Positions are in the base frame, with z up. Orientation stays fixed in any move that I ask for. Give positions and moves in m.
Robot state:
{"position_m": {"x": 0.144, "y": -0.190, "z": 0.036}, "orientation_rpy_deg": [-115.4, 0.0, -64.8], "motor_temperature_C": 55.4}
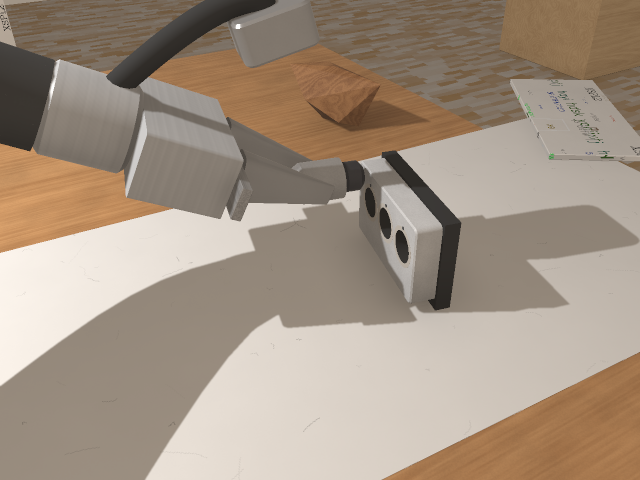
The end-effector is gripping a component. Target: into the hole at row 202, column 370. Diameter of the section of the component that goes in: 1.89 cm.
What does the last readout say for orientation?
[-115.4, 0.0, -64.8]
